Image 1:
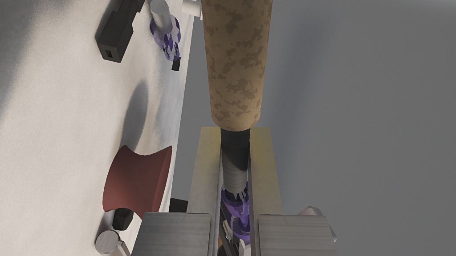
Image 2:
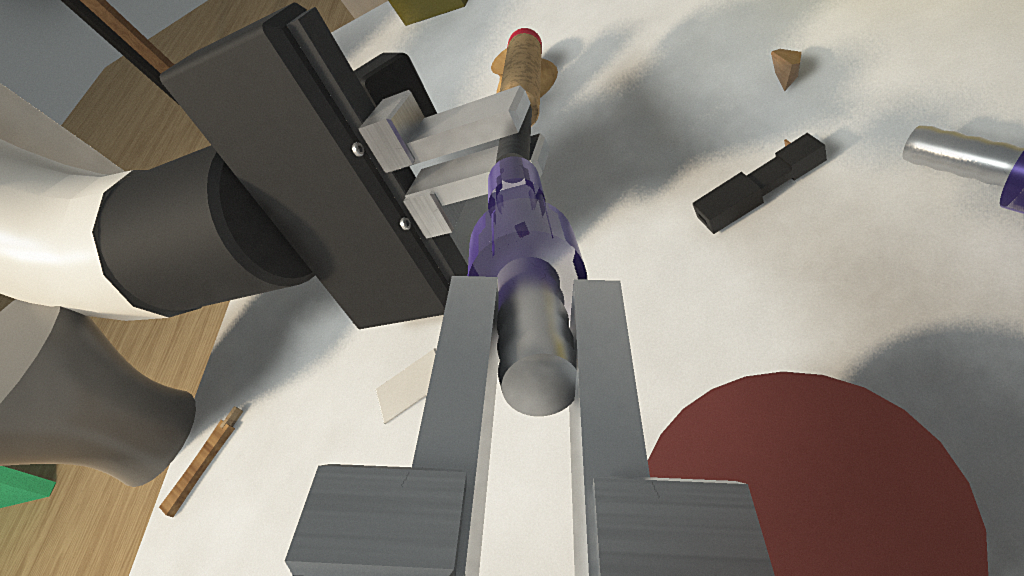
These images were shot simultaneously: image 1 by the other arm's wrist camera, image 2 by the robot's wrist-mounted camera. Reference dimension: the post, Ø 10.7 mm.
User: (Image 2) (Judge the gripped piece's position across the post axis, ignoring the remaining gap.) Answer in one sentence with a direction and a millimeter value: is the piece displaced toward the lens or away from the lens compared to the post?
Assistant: It is displaced 1 mm toward the lens.
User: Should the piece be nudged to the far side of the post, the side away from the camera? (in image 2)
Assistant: Yes
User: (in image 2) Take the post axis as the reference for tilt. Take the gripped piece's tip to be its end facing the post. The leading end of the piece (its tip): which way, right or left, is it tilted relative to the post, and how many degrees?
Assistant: Left, 4°
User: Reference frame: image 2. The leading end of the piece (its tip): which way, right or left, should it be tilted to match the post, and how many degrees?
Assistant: Right, 4°
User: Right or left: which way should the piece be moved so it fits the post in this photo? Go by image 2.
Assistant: left
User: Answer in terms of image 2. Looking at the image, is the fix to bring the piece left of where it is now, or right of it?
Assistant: The fix is to bring it left.
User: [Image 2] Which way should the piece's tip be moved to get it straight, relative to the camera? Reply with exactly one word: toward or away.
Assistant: toward
